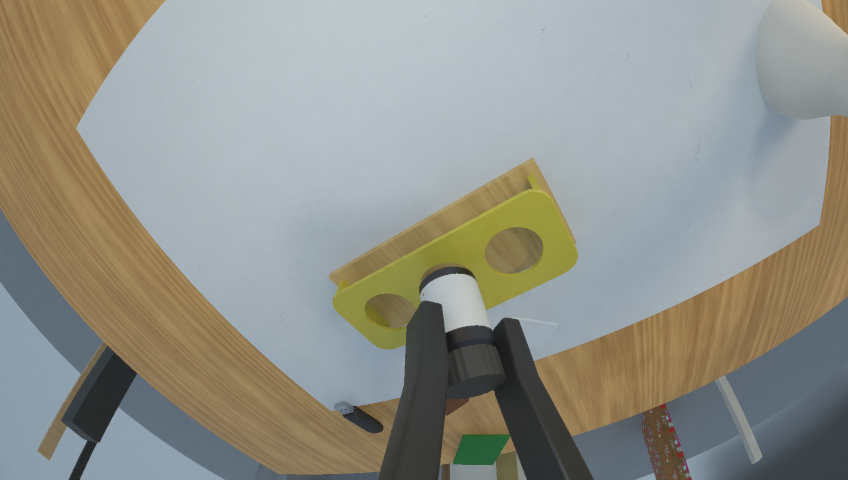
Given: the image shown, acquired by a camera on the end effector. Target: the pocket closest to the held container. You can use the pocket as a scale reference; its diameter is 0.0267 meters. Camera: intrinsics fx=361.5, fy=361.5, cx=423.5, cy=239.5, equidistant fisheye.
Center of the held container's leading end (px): (446, 281)
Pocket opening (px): (448, 285)
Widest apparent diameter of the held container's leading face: 48 px
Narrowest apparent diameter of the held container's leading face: 27 px
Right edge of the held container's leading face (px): (469, 277)
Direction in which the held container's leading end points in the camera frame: [-0.18, -0.72, 0.68]
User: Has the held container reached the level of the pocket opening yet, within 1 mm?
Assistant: No
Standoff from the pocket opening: 8.0 mm
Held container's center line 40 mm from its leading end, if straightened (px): (446, 355)
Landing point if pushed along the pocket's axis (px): (446, 270)
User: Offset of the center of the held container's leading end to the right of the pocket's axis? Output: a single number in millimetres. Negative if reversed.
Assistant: -0.9
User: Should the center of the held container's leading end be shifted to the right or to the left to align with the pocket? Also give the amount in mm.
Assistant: Right, 0.9 mm
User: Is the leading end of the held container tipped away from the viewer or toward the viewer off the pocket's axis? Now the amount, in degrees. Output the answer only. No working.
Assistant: Toward, 14°
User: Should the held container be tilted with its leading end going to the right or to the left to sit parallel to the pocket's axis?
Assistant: Right
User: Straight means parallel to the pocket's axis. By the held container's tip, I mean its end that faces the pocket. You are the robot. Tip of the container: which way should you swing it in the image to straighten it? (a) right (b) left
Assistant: a
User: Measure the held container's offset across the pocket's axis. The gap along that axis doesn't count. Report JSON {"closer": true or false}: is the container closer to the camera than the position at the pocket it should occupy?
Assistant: {"closer": true}
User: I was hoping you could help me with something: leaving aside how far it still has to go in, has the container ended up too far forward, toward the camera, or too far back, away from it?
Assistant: forward
